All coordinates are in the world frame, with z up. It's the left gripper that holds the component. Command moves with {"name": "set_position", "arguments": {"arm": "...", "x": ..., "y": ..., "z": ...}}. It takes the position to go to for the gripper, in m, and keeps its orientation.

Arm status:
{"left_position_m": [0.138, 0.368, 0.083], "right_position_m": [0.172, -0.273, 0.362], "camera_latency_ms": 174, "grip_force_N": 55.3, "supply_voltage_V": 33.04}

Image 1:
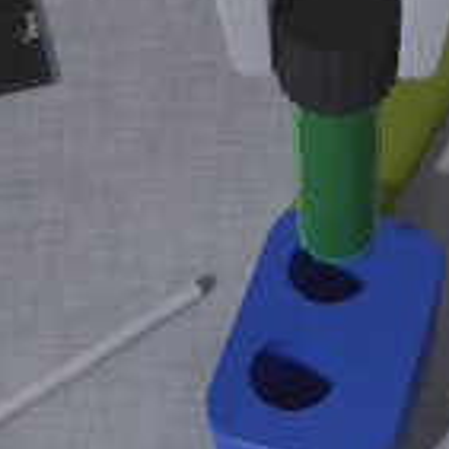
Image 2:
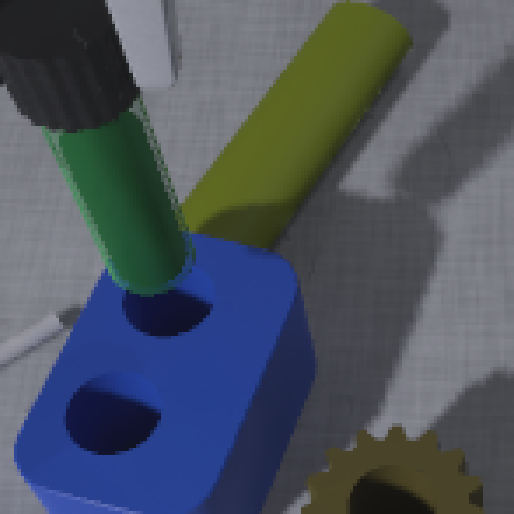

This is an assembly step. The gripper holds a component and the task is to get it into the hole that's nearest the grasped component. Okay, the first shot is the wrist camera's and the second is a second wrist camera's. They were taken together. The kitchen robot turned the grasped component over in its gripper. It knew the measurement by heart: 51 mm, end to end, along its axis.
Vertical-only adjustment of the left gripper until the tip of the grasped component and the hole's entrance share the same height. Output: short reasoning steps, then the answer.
Now at [0.138, 0.368, 0.083]
Move by [0.000, 0.000, -0.016]
x: 0.138 + 0.000 = 0.138
y: 0.368 + 0.000 = 0.368
z: 0.083 - 0.016 = 0.067
Answer: {"name": "set_position", "arguments": {"arm": "left", "x": 0.138, "y": 0.368, "z": 0.067}}
